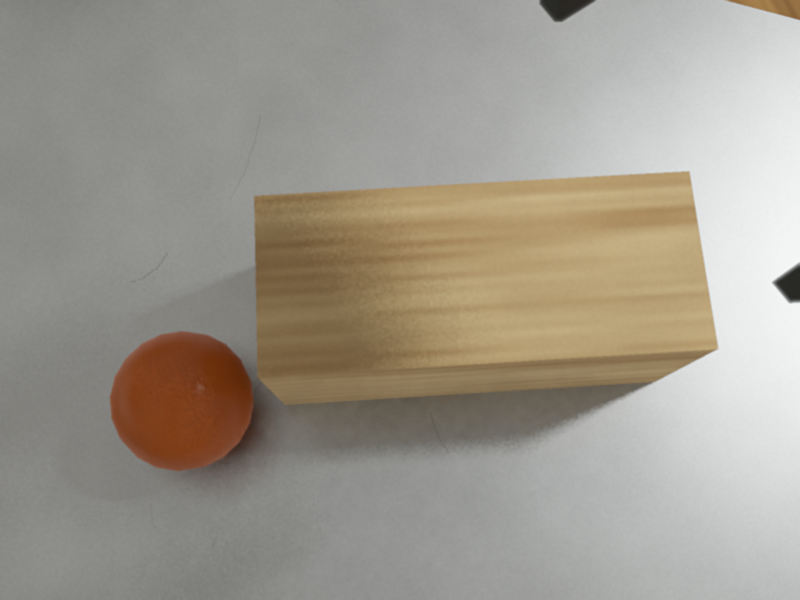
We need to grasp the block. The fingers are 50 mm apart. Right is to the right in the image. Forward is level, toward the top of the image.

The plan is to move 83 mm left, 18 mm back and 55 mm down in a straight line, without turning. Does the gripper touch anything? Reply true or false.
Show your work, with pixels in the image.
Path of the gripper's tip: [700, 120] to [214, 320]
Height above the table: 107 mm to 52 mm
Nothing is in the way.
Answer: false
